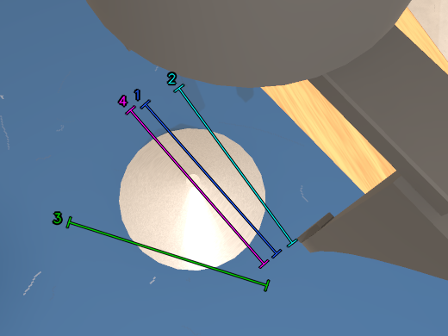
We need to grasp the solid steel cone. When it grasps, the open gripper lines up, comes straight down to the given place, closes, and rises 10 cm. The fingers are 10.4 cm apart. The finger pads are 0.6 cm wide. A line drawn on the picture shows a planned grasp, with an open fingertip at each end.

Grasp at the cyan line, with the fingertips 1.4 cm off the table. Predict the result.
It slips out as the fingers close.
